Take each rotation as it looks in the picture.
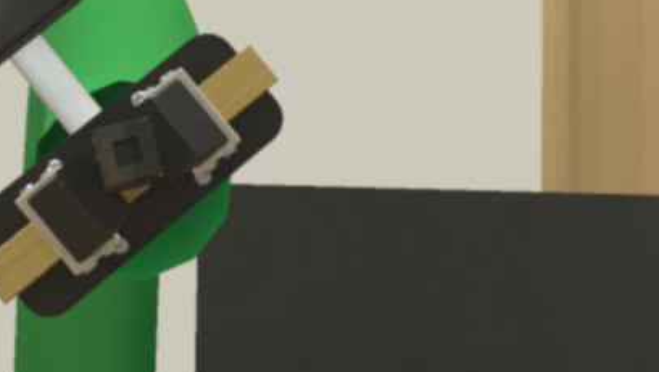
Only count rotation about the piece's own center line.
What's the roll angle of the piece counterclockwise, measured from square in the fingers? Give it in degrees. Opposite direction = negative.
-26

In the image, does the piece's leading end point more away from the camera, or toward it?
toward

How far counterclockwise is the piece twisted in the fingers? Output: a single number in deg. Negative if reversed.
-26
